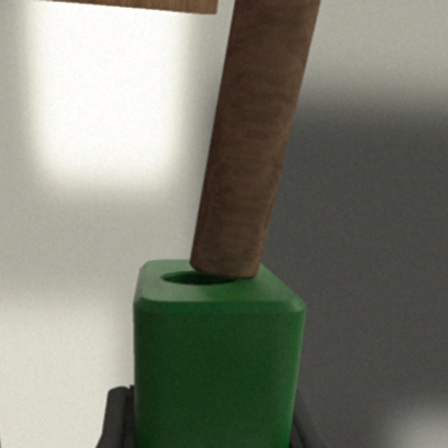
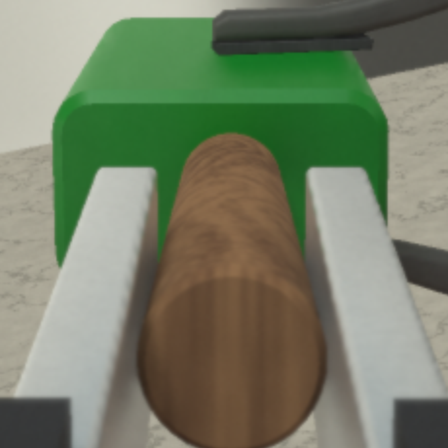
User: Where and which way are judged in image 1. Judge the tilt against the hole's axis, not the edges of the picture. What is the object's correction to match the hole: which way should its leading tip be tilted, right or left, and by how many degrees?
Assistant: Right, 8 degrees
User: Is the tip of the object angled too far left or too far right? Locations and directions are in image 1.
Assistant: Too far left
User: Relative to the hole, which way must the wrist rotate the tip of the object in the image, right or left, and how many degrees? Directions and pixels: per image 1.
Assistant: Right, 8 degrees
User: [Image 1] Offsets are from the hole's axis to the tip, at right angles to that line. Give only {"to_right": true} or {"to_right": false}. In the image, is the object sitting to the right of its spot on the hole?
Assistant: {"to_right": true}
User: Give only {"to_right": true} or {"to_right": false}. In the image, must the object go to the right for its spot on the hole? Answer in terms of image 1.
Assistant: {"to_right": false}
